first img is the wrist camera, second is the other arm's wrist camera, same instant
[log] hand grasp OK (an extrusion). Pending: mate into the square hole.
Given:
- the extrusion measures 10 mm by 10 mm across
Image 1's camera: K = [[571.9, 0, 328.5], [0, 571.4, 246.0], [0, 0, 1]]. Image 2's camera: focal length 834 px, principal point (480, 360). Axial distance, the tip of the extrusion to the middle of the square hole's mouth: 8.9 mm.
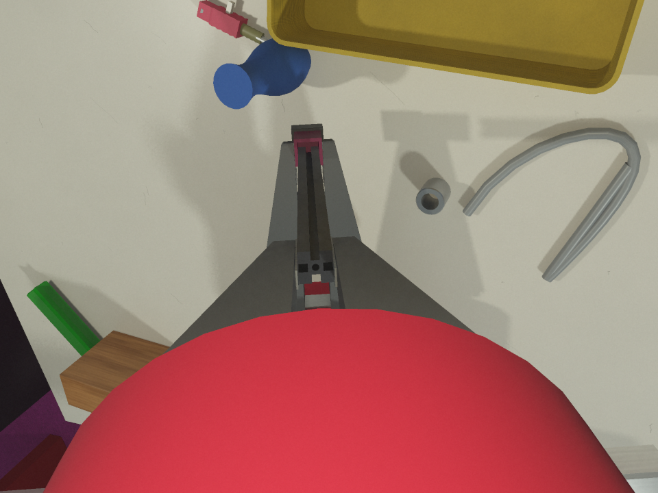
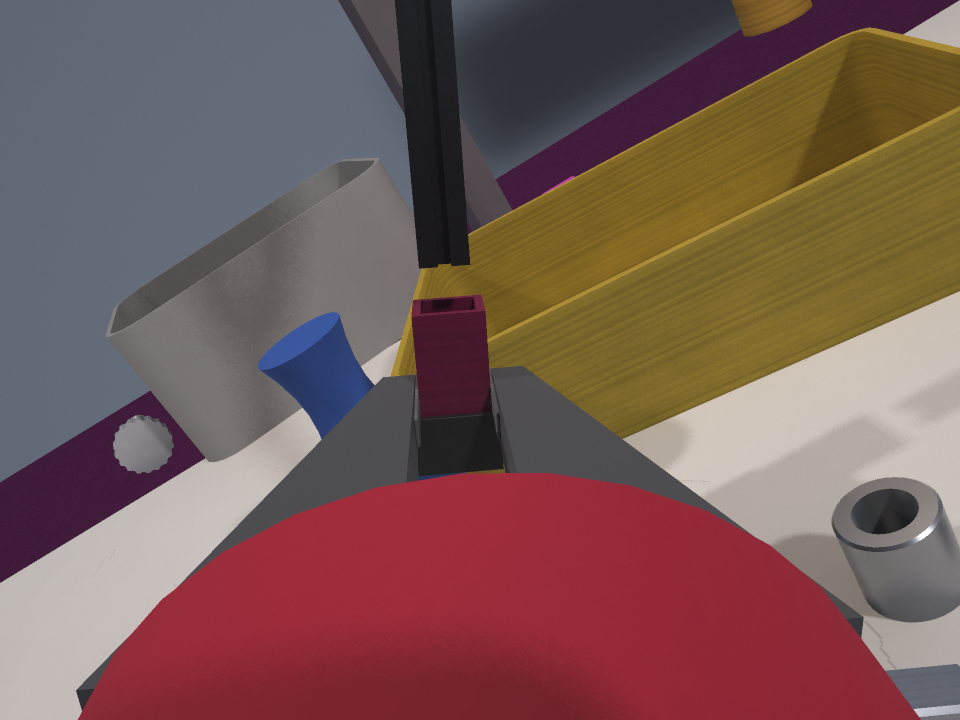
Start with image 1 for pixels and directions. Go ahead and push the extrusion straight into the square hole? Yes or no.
Yes. It's lined up and straight, so guide it straight in.
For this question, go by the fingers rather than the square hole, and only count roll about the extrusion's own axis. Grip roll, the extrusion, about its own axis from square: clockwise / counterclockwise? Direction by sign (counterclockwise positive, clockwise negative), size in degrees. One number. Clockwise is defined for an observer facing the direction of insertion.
0
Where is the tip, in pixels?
(308, 156)
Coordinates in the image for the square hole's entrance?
(308, 152)
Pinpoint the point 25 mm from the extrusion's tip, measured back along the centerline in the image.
(309, 168)
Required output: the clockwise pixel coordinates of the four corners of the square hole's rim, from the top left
(297, 142), (318, 141), (319, 162), (298, 163)
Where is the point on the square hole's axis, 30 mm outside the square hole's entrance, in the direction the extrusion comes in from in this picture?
(309, 166)
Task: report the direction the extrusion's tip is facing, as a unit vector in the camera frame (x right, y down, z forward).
[-0.05, -0.38, 0.93]
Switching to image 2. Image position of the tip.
(444, 262)
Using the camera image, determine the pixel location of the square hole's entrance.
(447, 305)
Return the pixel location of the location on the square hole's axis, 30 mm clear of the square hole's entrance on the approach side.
(435, 153)
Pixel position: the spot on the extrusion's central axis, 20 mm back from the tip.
(435, 159)
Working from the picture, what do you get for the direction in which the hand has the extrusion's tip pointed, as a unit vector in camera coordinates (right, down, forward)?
[0.07, 0.95, 0.30]
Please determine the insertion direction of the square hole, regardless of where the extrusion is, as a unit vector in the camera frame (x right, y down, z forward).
[0.07, 0.95, 0.30]
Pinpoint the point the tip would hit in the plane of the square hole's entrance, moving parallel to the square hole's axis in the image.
(447, 305)
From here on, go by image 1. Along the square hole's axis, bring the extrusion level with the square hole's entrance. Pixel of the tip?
(308, 152)
